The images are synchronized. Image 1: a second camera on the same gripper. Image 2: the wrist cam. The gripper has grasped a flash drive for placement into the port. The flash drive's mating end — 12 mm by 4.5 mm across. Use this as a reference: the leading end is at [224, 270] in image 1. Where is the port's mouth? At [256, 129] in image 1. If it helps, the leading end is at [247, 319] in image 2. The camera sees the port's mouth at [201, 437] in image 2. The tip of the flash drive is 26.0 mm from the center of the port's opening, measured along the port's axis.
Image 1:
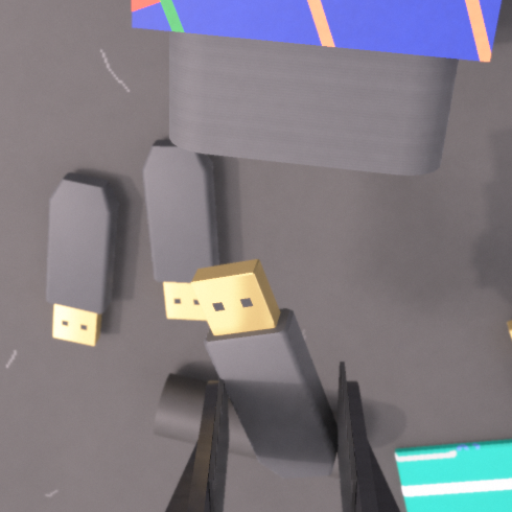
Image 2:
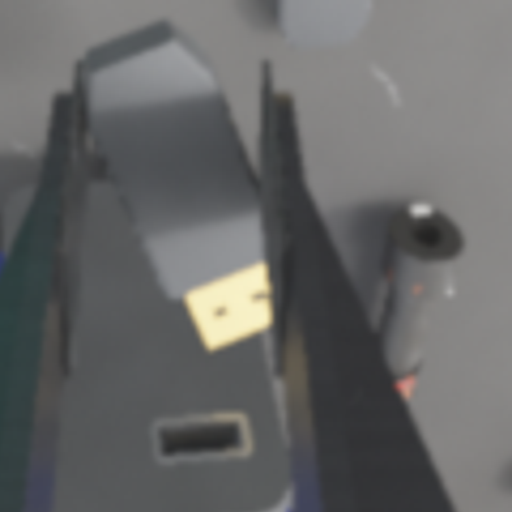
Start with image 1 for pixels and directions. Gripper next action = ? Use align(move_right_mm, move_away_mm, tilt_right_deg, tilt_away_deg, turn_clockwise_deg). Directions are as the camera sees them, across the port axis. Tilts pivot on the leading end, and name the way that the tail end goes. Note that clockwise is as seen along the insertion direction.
align(4.2, -0.4, -22, -1, 5)
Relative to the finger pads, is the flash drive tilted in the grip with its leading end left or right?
Left
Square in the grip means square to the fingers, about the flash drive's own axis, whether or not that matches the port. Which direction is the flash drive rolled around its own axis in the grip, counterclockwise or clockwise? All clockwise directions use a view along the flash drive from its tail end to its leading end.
Counterclockwise
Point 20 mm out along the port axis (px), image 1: [250, 241]
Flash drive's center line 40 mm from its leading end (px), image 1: [294, 435]
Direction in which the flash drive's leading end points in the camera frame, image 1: [-0.31, -0.84, -0.45]
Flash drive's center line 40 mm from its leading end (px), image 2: [153, 102]
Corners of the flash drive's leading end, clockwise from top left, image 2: [202, 322], [284, 289], [293, 315], [209, 349]
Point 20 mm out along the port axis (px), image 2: [212, 348]
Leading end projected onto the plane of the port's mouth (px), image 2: [230, 436]
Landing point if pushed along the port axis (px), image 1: [229, 127]
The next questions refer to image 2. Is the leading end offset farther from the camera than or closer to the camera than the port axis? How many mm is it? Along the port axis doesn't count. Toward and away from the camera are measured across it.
Farther, 1 mm
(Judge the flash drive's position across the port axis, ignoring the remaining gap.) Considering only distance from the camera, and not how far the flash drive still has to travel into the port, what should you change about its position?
Move it closer to the camera
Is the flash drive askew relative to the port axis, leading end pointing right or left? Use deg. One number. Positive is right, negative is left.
+21.6
